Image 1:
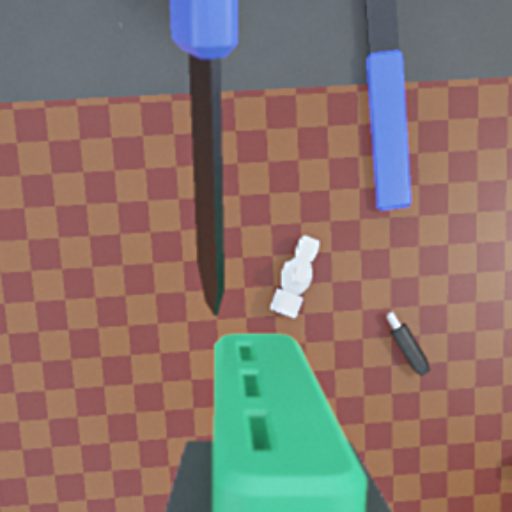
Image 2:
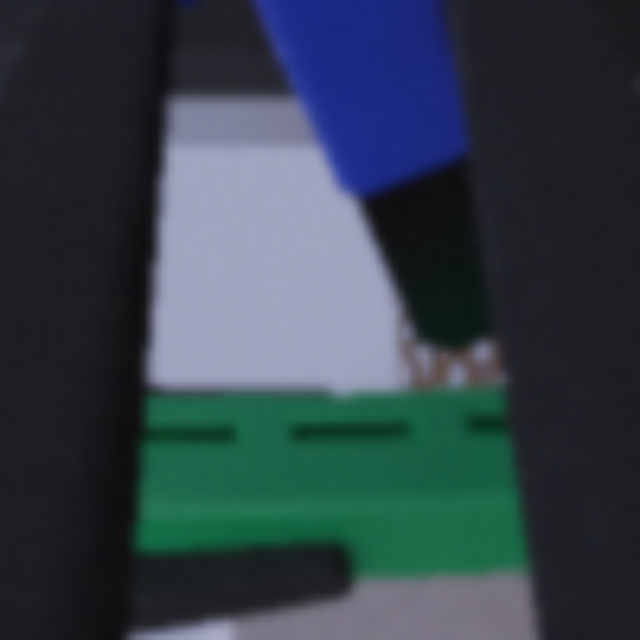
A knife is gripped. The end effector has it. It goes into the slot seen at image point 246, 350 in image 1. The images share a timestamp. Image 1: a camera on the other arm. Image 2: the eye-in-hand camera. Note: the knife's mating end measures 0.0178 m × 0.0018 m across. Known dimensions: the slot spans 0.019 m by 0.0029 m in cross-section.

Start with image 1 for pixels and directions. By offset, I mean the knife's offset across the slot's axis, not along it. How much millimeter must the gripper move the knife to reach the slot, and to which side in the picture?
8.2 mm to the right
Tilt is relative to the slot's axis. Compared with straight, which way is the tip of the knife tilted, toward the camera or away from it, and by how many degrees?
Away from the camera, 14°
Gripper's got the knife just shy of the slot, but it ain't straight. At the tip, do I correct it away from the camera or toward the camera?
Toward
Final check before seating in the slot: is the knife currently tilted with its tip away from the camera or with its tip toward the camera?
It is tilted with its tip 14° away from the camera.
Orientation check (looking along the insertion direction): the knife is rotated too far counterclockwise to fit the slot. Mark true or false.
True
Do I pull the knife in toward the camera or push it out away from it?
Push it out away from the camera, 8.6 mm.
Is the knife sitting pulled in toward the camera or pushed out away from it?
Pulled in toward the camera, 8.6 mm.
